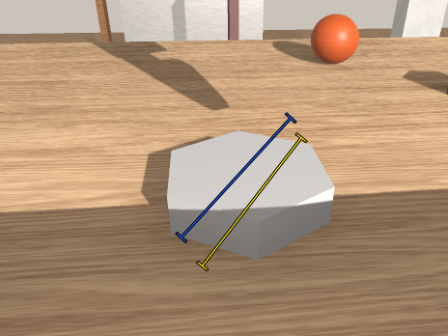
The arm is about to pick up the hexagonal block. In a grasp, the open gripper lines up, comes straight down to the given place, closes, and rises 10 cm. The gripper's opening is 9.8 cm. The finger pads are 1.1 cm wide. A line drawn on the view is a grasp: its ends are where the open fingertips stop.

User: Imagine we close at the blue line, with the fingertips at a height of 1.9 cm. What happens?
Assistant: The fingers miss it, and close on air.
